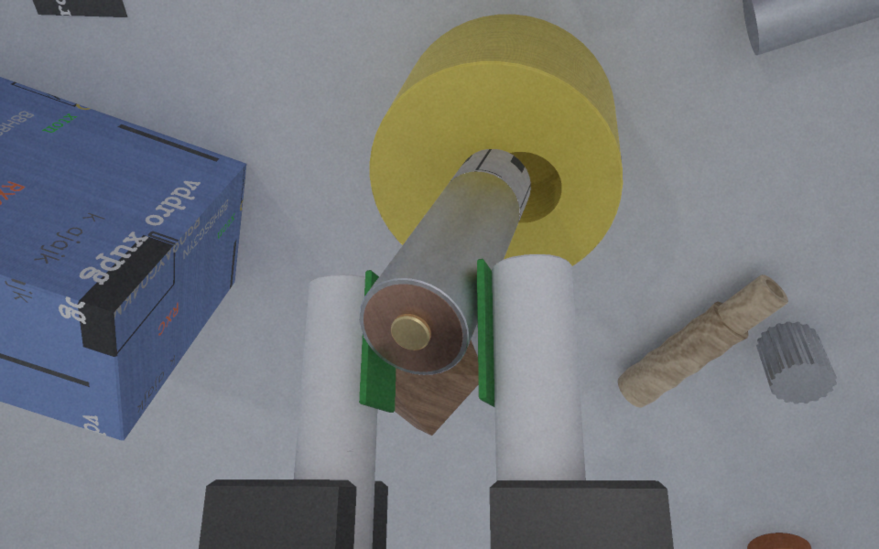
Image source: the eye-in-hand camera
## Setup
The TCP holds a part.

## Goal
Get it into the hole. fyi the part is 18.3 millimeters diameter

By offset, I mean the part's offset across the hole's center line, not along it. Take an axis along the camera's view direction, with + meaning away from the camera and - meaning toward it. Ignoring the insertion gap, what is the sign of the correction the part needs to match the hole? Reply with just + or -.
+
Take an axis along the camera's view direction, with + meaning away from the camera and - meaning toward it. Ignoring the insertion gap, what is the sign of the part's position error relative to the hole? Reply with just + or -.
-
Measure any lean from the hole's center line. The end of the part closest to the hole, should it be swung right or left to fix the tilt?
It should be swung left.
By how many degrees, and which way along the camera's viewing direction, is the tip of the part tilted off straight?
8° away from the camera
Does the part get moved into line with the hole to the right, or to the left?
right
